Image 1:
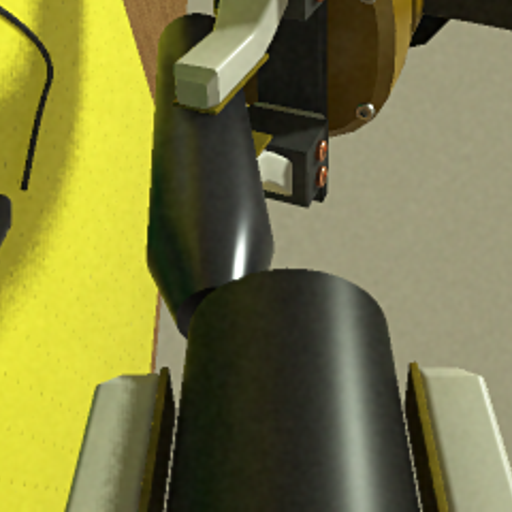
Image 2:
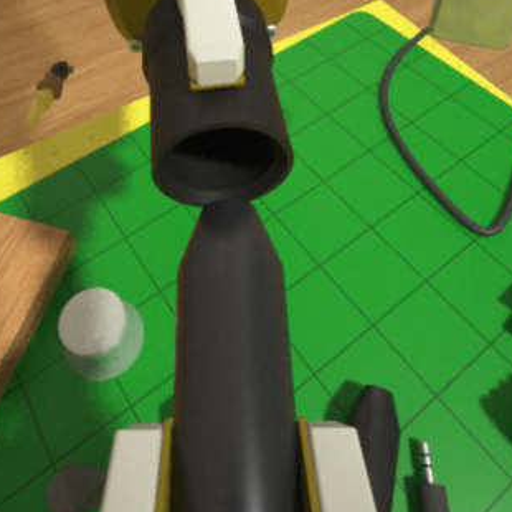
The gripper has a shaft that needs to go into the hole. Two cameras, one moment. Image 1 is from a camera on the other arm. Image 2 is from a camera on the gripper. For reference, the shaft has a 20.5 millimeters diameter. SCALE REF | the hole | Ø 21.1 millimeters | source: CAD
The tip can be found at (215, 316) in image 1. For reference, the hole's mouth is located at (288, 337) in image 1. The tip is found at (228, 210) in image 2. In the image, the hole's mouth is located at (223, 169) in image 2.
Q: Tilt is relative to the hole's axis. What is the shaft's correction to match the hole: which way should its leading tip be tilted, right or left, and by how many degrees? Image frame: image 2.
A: Left, 6.0 degrees
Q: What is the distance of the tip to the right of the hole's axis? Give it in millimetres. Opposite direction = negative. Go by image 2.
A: 0
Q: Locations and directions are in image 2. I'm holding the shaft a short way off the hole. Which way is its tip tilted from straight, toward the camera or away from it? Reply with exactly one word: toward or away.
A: toward
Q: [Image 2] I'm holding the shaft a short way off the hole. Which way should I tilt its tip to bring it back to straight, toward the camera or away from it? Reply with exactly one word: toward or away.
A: away
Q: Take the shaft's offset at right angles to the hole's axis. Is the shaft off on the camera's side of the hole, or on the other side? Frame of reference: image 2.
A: the other side
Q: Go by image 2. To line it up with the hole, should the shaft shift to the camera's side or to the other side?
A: the camera's side
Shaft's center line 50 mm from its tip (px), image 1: (201, 125)
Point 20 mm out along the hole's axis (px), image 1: (285, 225)
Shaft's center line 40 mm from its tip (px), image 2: (235, 440)
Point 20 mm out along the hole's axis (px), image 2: (236, 266)
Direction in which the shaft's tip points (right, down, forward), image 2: [-0.01, -0.85, 0.52]
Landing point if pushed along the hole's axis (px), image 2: (227, 198)
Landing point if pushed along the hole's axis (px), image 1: (213, 336)
